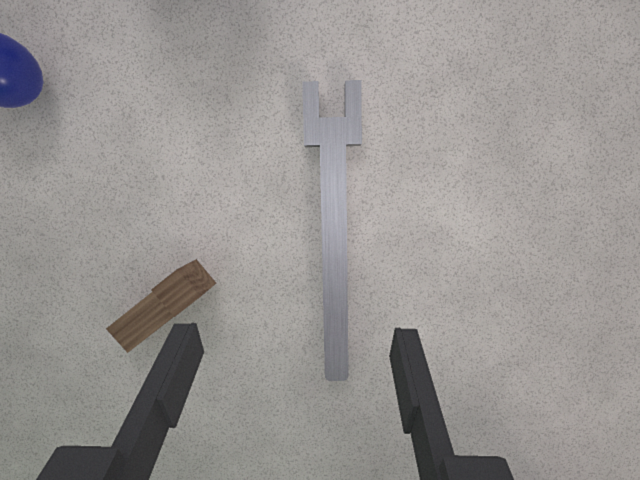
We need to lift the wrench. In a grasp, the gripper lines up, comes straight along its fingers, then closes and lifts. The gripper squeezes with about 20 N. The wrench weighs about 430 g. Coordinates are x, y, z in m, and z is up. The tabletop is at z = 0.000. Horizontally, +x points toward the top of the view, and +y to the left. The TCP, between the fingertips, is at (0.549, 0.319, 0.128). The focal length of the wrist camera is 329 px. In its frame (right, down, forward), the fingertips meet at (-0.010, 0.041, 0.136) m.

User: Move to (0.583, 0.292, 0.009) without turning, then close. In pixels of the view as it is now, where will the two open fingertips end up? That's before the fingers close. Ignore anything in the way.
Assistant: (291, 226) and (395, 228)

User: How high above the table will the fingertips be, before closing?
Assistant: 0.009 m

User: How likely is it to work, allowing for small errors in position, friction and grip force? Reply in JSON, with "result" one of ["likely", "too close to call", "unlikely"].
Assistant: {"result": "likely"}
